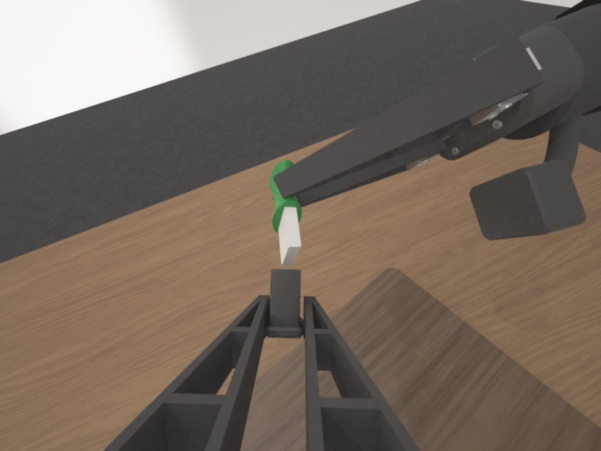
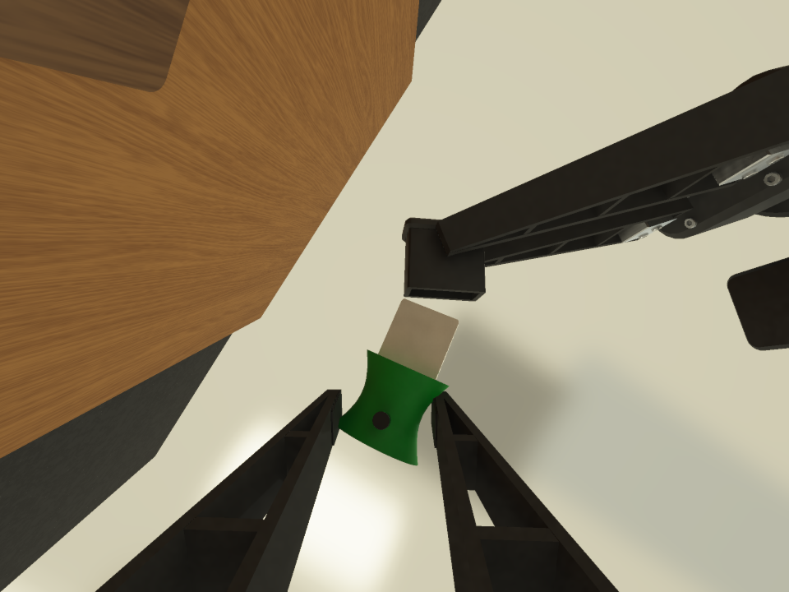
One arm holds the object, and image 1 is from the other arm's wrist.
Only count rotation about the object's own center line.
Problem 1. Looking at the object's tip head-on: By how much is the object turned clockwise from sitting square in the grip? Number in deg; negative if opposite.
8
